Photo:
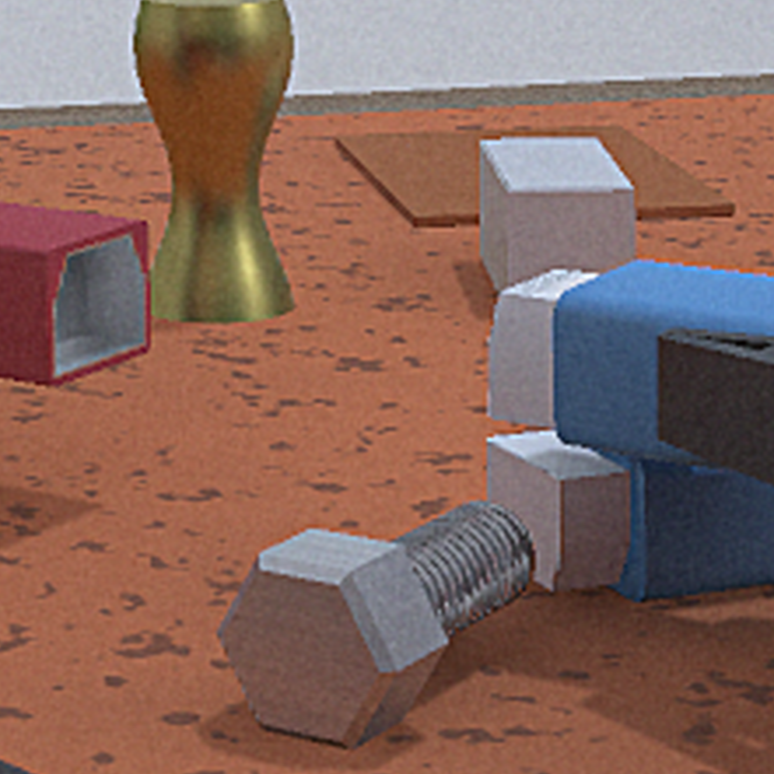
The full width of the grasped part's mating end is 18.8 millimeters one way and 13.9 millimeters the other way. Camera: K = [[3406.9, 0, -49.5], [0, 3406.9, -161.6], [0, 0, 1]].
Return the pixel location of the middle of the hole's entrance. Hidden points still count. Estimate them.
(99, 302)
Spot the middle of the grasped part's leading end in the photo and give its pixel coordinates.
(528, 339)
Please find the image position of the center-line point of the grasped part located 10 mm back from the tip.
(606, 351)
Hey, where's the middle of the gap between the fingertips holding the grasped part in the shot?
(722, 356)
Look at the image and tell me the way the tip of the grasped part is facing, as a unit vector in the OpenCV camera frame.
[-0.78, -0.04, 0.63]
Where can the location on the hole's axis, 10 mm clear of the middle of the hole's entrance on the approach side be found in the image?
(166, 312)
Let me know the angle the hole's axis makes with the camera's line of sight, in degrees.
56
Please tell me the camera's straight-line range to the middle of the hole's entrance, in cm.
43.0 cm
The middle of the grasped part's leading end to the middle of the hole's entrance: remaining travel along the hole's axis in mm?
59.0 mm
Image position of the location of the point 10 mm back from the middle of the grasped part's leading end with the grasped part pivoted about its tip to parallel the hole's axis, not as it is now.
(607, 351)
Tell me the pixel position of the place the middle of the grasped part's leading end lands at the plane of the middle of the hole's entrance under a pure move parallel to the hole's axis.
(105, 278)
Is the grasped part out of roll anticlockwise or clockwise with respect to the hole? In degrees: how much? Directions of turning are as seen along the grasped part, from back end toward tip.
1° anticlockwise
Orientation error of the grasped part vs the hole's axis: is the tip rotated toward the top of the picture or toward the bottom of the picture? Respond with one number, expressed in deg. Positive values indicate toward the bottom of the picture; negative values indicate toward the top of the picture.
0
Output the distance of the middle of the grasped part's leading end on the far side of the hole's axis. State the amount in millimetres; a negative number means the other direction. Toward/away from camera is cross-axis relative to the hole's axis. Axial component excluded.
0.6
